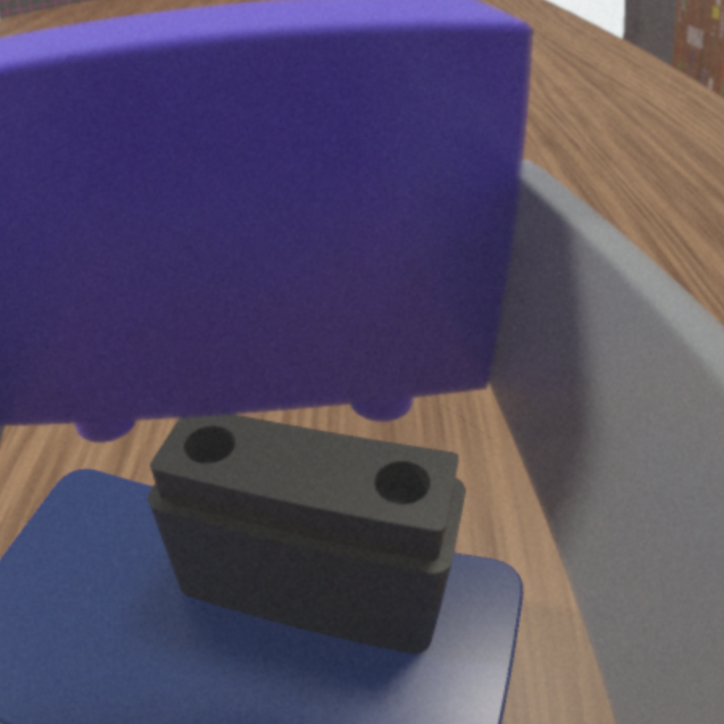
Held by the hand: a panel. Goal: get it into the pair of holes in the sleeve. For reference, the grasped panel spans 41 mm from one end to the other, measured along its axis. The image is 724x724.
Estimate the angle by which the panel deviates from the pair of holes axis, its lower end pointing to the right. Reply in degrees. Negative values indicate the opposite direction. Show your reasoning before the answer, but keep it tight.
Lower end at [243, 414]
30 mm back along its center line: [211, 152]
If it were straight, that would be at [200, 151]
The difference has a component of 11.1 px to the right
At about 12.05 px/mm, that's 11.1 / 12.05 = 0.9 mm
Its top leans asin(0.9 / 30) = 2° that way, so its lower end points to the left
Final answer: -2
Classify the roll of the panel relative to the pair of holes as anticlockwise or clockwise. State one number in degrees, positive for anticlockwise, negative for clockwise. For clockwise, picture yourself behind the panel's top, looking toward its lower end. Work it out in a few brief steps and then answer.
Across its lower end, its midline runs from [78, 424] to [410, 399]
Matched to the pair of holes, that would run from [100, 381] to [411, 448]
So it's rolled about 23° anticlockwise
Final answer: 23
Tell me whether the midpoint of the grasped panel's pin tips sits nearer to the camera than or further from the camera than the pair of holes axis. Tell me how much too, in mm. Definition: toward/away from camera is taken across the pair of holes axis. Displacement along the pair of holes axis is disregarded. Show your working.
Lower end at [243, 414], pair of holes at [302, 463]
Gap along the axis ≈ 23.7 mm
Pushed straight in, it lands at [263, 539]
Its miss has a component of 70.8 px nearer to the camera
Scale that way ≈ 5.5 px/mm
Offset = 70.8 / 5.5 = 12.9 mm
Final answer: 12.9 mm nearer
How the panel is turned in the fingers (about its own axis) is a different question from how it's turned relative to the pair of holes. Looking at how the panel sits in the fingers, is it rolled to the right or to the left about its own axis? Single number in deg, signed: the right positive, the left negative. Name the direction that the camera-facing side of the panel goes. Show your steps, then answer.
Across its lower end, its midline runs from [78, 424] to [410, 399]
Square in the fingers, that would run from [78, 424] to [410, 399]
So it's rolled about 0°
Final answer: 0
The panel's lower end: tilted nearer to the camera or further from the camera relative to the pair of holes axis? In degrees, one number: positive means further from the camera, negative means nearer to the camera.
1
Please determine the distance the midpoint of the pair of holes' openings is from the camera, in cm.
9.6 cm
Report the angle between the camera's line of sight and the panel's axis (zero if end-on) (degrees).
45
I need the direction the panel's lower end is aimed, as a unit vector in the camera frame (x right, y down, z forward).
[0.10, 0.83, 0.55]
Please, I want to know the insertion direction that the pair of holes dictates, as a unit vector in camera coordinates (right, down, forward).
[0.13, 0.83, 0.54]
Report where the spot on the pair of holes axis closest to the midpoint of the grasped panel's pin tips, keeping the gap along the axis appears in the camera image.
[291, 336]
